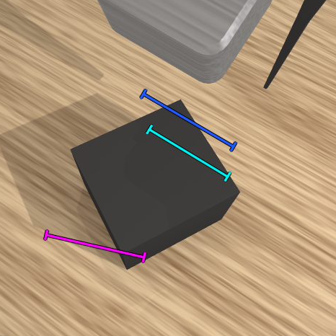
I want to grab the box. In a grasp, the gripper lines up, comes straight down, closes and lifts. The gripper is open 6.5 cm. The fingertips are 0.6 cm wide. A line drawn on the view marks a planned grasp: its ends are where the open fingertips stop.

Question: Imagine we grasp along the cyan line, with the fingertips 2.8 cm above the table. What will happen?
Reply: It slips out as the fingers close.
